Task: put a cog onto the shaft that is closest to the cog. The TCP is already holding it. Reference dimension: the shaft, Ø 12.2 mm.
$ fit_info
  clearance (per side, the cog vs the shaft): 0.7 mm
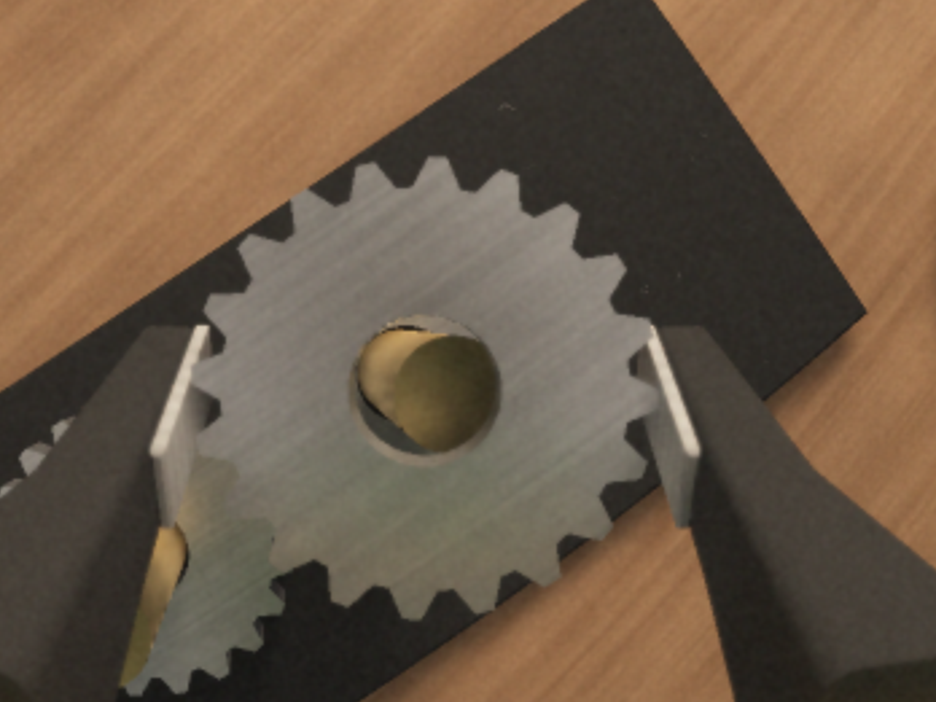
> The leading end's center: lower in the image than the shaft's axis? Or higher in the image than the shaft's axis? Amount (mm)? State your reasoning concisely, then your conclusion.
Leading end at (424, 385), shaft at (453, 395)
Gap along the axis ≈ 5.0 mm
Pushed straight on, it lands at (418, 382)
Its miss has a component of 12.7 px toward the top of the picture
Scale that way ≈ 9.85 px/mm
Offset = 12.7 / 9.85 = 1.3 mm
Final answer: 1.3 mm higher
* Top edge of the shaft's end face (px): (453, 335)
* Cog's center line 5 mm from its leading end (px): (424, 388)
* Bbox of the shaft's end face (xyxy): [393, 335, 512, 454]
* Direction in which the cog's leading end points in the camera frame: [0.00, 0.22, 0.98]
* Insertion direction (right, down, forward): [-0.12, 0.22, 0.97]
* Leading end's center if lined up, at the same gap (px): (461, 398)
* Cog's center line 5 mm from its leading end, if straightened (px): (431, 388)
